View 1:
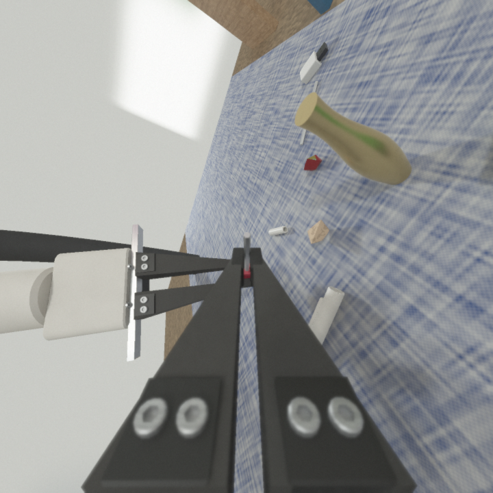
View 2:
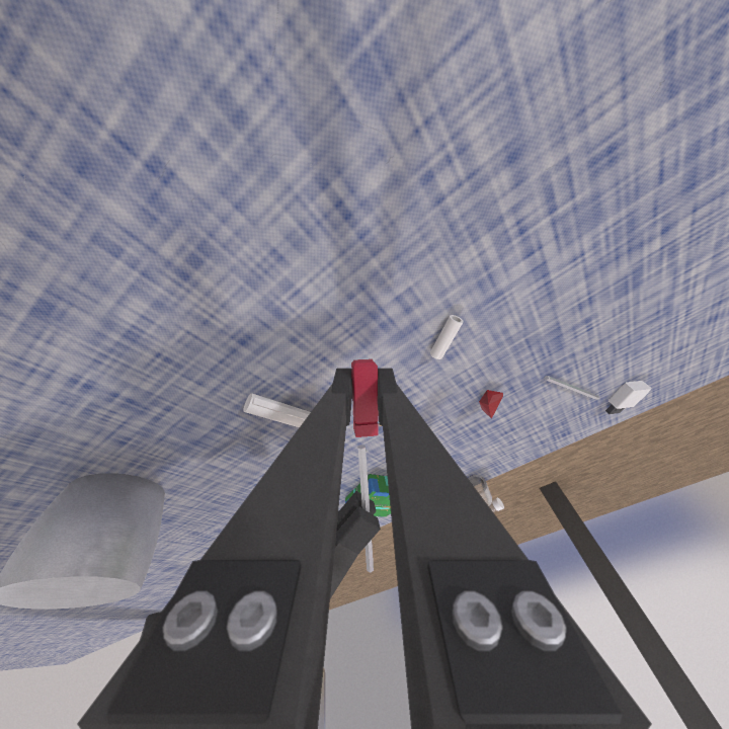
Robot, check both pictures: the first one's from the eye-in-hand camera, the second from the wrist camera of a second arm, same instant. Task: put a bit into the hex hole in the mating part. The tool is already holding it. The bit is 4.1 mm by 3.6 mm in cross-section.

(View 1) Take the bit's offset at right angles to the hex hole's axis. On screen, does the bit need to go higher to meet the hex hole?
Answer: Yes

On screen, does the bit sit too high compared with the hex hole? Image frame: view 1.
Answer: No

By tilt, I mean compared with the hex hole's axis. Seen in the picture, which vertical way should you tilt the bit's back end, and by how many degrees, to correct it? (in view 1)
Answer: Down, 2°
